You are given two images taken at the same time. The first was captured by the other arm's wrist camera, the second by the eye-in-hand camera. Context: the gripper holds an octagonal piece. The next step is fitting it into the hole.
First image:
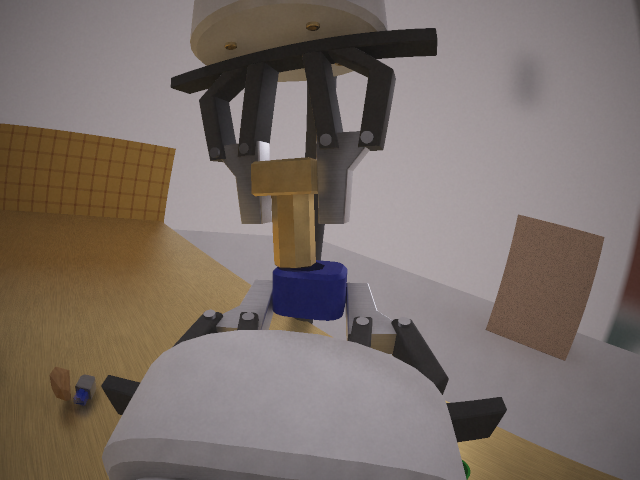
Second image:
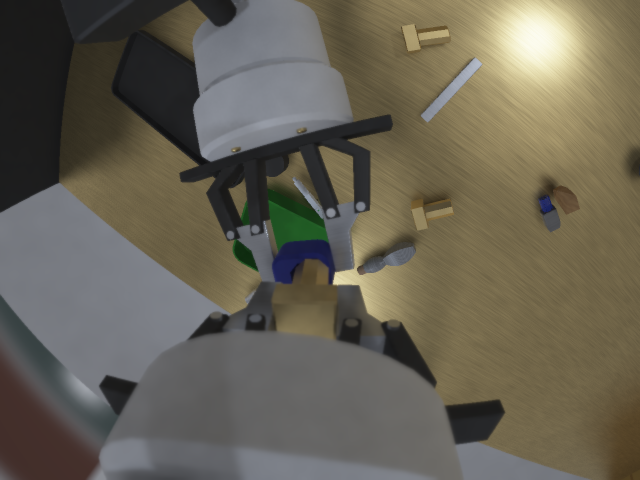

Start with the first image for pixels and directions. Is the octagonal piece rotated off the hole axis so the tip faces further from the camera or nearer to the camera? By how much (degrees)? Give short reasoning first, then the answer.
If it were straight, the octagonal piece would be seen about 75° from end-on
It's seen about 78° from end-on
Its back end leans 78 - 75 = 3° further from the camera, so its tip points nearer to the camera
Answer: 3° nearer

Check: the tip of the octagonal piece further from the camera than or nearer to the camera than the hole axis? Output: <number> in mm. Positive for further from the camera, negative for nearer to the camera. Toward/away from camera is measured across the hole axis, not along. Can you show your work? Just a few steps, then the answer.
The first image: tip at [295, 264], hole at [304, 265]
The second image: tip at [312, 272], hole at [306, 277]
Let g be the gap along the axis, d the offset away from the first image's camera, and s the offset to the right in the first image
s ≈ -3.9 mm
In the first image it looks 0.2 mm out along the axis: 0.97 g + 0.26 d = 0.2
In the second image it looks 2.0 mm across the axis (right is positive): 0.61 d - 0.8 s = 2.0
Solving: g = 0.7 mm, d = -1.8 mm
Answer: -1.8

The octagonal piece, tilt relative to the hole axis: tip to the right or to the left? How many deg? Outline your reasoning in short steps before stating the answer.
Tip at [295, 264]
30 mm back along its center line: [292, 191]
If it were straight, that would be at [297, 191]
The difference has a component of 5.3 px to the left
At about 2.51 px/mm, that's 5.3 / 2.51 = 2.1 mm
Its back end leans asin(2.1 / 30) = 4° that way, so its tip points to the right
Answer: 4° right
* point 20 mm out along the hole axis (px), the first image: [306, 217]
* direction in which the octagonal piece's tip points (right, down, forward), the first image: [0.03, 0.99, 0.14]
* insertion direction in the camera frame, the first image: [-0.04, 0.98, 0.18]
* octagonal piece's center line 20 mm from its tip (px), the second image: [309, 295]
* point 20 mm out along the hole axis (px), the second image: [299, 299]
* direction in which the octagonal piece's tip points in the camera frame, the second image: [0.05, -0.41, 0.91]
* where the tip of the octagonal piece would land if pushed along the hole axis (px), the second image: [312, 272]
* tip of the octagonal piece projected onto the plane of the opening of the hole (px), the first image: [295, 266]
